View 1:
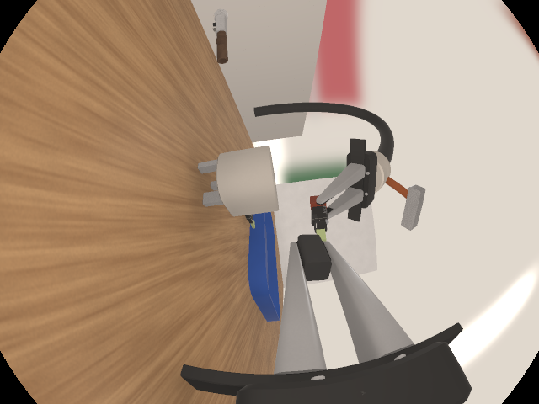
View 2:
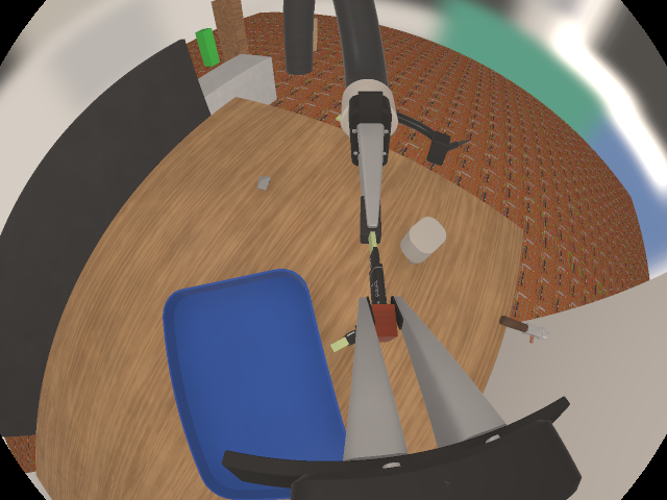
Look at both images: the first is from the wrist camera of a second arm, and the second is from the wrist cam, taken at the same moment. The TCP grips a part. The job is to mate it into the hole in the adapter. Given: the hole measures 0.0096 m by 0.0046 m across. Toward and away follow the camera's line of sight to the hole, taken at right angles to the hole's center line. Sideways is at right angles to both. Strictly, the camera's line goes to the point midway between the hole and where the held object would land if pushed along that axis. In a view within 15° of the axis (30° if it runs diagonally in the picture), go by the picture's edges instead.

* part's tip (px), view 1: (321, 241)
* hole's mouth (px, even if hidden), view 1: (307, 242)
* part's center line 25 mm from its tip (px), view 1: (320, 225)
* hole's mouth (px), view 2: (370, 239)
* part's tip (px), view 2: (371, 234)
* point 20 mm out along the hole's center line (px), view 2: (370, 262)
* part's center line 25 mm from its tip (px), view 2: (374, 262)
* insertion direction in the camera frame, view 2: [0.07, -0.93, 0.37]
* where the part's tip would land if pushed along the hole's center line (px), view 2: (371, 233)
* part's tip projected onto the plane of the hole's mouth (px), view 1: (321, 241)
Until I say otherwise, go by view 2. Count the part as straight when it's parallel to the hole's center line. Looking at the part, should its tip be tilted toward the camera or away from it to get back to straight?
toward
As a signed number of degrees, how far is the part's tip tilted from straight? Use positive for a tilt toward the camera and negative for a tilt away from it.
-10°
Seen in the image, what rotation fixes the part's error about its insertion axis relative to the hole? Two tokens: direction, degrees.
anticlockwise 12
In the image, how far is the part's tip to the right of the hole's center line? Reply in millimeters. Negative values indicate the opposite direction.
0.9
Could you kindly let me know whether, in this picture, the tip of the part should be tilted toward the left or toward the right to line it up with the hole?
The tip should be tilted toward the right.
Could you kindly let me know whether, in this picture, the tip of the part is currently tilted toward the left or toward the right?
The tip is tilted toward the left.
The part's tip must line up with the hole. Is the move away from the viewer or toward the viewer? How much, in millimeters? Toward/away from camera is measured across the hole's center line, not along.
12.5 mm away
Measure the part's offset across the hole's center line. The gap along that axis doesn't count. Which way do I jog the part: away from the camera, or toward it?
away
